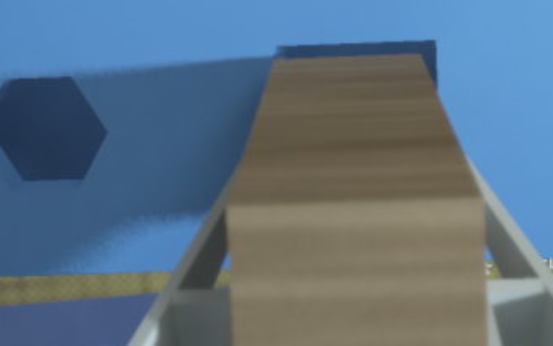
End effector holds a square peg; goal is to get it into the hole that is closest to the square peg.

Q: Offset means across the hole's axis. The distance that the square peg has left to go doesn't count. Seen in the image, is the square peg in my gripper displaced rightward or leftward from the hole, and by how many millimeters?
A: Leftward, 1.3 mm

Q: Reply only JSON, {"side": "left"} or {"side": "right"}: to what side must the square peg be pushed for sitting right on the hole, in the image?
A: {"side": "right"}

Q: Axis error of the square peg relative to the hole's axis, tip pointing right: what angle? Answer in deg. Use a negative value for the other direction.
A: -0.1

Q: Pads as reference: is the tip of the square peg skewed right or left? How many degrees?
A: Left, 0.2°

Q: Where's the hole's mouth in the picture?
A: [357, 122]

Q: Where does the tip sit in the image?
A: [350, 128]

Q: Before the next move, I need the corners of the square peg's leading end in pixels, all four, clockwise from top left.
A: [274, 59], [420, 53], [425, 196], [281, 201]

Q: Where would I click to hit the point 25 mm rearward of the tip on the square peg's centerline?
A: [353, 198]

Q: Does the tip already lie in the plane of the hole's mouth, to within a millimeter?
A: No

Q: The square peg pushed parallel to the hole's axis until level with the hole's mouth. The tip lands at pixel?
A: [349, 121]
